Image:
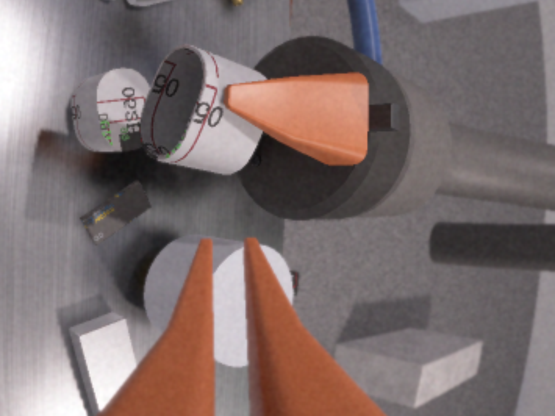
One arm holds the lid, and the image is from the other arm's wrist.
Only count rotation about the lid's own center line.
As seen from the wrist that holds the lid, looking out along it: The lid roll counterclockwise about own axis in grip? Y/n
yes
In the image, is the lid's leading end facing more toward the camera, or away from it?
toward
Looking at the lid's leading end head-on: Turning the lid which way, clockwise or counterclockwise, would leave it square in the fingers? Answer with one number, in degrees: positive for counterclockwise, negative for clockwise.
26.1
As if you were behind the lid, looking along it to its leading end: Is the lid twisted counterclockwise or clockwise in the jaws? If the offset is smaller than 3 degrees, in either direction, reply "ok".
counterclockwise
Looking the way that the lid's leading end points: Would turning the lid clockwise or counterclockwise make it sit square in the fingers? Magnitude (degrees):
clockwise, 26.1 degrees
